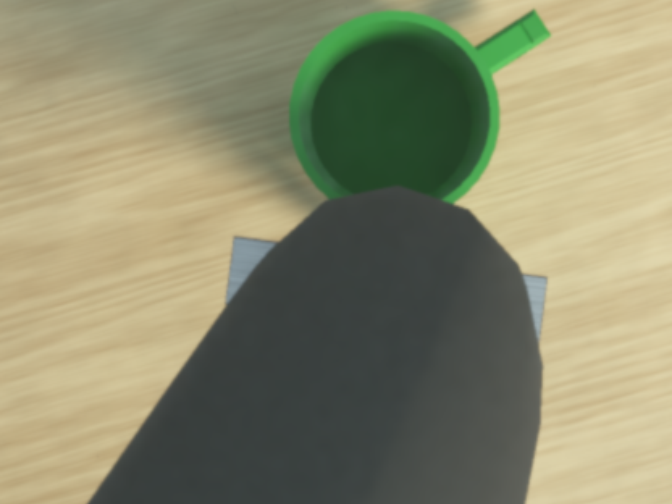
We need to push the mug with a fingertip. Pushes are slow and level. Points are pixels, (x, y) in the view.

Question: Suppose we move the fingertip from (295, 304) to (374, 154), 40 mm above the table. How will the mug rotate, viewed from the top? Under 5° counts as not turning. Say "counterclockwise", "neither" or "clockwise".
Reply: neither
